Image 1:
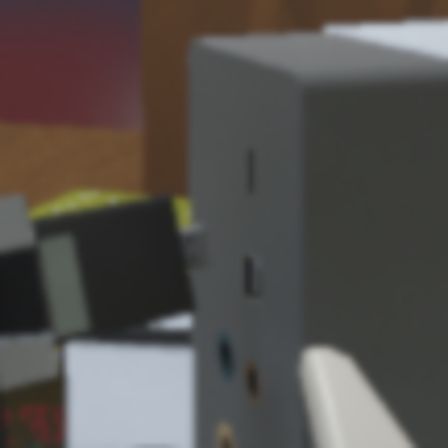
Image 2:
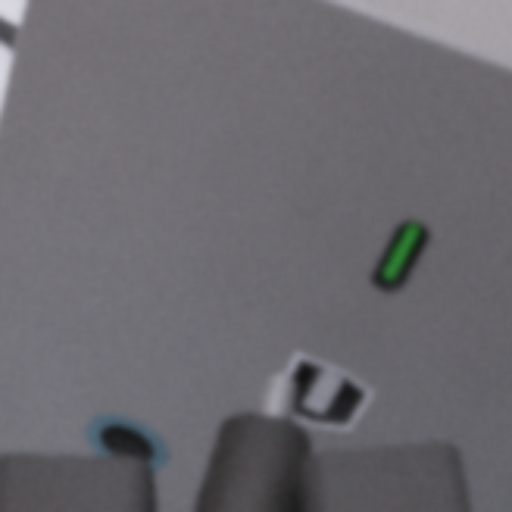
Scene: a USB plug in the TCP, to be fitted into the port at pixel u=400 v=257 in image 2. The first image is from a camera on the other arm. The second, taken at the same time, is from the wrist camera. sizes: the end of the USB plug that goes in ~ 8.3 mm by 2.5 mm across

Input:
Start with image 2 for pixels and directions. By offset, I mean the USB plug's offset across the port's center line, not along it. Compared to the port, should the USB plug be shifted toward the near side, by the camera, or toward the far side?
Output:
Toward the near side, 14.2 mm.
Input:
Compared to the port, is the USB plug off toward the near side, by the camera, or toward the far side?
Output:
Toward the far side, 14.2 mm.
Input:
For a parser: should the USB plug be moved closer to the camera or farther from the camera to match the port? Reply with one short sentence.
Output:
It should be moved closer to the camera.
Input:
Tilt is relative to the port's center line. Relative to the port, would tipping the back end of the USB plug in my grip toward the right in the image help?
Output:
No
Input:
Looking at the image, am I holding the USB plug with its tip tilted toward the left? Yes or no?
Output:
Yes
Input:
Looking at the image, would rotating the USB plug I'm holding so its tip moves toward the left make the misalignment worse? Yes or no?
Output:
Yes
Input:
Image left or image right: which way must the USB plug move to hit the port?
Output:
Image right
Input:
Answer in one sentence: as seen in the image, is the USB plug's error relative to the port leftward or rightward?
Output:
Its error is leftward.
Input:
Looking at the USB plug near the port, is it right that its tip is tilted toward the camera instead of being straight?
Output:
Yes
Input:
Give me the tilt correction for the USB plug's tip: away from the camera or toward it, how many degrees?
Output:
Away from the camera, 4°
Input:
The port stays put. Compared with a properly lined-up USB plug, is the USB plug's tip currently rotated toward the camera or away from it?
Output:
The tip is rotated 4° toward the camera.
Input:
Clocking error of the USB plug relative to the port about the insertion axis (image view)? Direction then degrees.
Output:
CCW 17 deg
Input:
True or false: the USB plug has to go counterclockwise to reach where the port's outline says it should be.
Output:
False.
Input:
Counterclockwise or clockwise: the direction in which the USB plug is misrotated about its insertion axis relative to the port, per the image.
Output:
counterclockwise
